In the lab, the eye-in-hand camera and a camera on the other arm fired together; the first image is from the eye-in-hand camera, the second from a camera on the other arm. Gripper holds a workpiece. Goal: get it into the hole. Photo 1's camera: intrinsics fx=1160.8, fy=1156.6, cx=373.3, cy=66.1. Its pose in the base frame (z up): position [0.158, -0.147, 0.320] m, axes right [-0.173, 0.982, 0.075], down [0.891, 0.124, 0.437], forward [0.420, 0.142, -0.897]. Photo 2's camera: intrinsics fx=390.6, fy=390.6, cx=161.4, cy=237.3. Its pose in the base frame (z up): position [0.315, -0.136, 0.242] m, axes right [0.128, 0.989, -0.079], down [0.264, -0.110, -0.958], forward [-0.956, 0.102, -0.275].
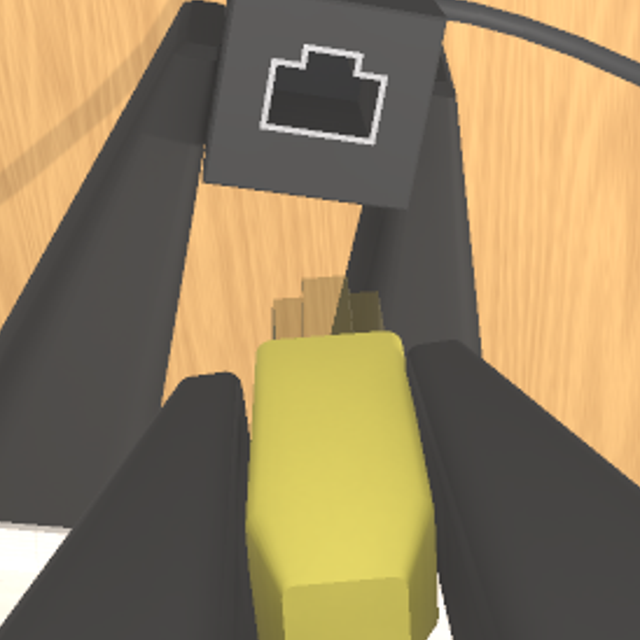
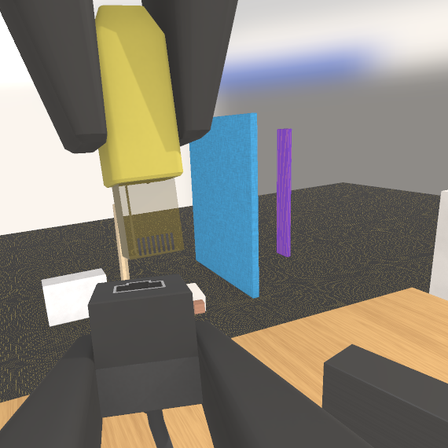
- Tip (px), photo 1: (327, 321)
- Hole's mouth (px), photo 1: (323, 102)
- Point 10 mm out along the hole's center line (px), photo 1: (329, 129)
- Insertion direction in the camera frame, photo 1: [-0.11, -0.26, 0.96]
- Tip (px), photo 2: (152, 253)
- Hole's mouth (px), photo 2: (139, 286)
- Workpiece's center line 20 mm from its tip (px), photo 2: (139, 157)
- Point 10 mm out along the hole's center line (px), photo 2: (135, 249)
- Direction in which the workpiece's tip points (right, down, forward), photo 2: [0.14, 0.99, 0.09]
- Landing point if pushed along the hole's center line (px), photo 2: (158, 305)
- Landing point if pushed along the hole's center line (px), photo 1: (321, 277)
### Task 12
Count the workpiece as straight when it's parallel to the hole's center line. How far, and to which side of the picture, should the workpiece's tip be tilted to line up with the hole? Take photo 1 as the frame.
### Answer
2° to the left
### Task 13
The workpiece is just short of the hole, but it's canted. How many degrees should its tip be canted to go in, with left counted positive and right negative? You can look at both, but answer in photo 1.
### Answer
+2°
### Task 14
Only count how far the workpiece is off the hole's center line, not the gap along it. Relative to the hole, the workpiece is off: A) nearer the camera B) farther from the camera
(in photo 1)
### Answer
B
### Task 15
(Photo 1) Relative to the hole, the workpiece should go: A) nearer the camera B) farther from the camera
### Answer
A
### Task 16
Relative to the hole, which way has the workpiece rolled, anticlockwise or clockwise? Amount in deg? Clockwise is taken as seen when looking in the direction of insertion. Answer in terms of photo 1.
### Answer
Anticlockwise, 14°
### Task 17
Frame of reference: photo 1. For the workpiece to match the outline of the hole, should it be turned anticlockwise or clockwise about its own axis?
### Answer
Clockwise
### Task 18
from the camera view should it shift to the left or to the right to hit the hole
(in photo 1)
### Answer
to the right
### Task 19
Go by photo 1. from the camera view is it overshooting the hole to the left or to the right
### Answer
to the left
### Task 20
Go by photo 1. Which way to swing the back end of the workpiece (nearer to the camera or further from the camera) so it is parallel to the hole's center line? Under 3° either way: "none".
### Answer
none
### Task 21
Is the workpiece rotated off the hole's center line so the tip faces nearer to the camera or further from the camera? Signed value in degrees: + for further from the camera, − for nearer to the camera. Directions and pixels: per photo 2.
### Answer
0
